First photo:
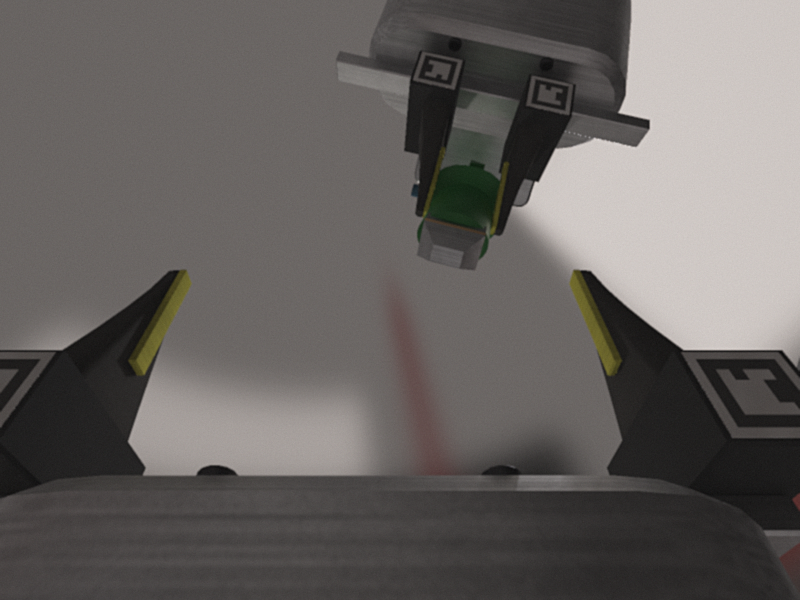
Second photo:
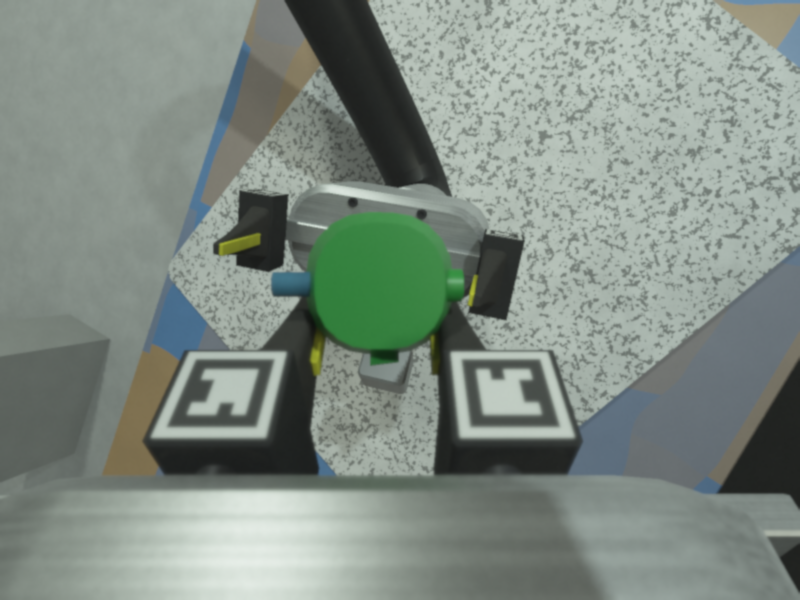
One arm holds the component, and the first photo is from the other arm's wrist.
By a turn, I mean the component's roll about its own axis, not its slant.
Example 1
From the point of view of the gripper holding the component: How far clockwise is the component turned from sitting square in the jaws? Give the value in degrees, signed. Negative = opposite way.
0.4
